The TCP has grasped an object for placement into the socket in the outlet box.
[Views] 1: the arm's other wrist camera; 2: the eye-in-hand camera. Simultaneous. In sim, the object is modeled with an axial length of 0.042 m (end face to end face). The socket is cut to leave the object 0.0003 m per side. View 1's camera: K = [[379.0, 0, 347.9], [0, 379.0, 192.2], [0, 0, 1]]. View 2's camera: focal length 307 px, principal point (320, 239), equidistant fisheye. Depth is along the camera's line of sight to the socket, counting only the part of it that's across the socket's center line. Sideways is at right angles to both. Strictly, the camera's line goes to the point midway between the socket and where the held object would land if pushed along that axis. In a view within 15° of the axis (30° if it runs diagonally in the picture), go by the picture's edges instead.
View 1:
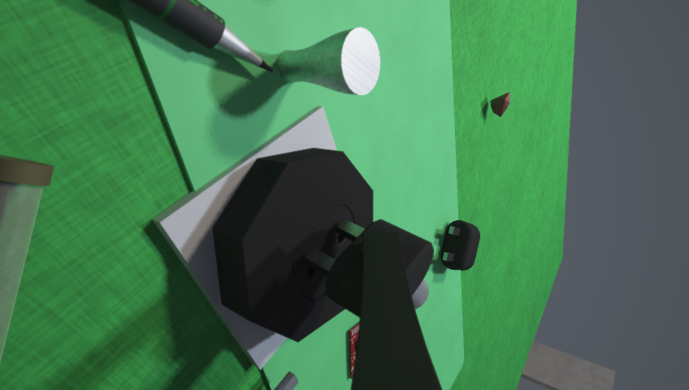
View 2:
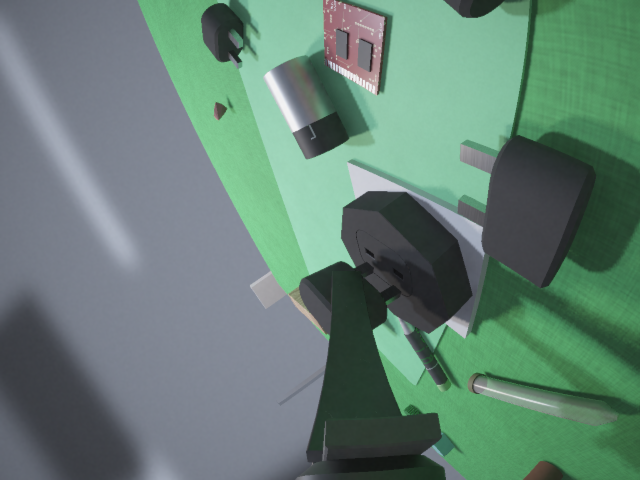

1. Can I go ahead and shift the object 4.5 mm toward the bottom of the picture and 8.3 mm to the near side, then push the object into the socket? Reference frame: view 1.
No. That move goes the wrong way. Swing the object's tail end 9° toward the top of the picture and 12° to the near side, pivoting on its leading end. Twist it 5° counterclockwise, as seen from its tail end. Move the object 4.5 mm toward the bottom of the picture and 8.3 mm to the far side. Then guide it straight in.
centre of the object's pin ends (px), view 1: (325, 239)
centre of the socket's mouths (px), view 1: (329, 251)
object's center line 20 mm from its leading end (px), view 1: (363, 260)
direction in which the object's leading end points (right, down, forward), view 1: [-0.81, -0.37, 0.45]
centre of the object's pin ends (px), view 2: (383, 278)
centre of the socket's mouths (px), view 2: (383, 263)
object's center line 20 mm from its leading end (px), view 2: (355, 294)
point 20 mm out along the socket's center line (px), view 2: (354, 285)
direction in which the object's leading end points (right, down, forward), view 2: [0.83, -0.34, 0.44]
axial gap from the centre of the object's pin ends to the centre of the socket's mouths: 2.4 mm
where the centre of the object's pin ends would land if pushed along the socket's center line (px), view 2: (386, 275)
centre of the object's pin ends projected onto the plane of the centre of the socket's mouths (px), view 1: (321, 238)
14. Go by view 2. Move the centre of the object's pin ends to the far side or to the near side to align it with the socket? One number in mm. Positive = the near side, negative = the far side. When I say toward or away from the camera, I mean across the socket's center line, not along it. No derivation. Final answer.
+6.9
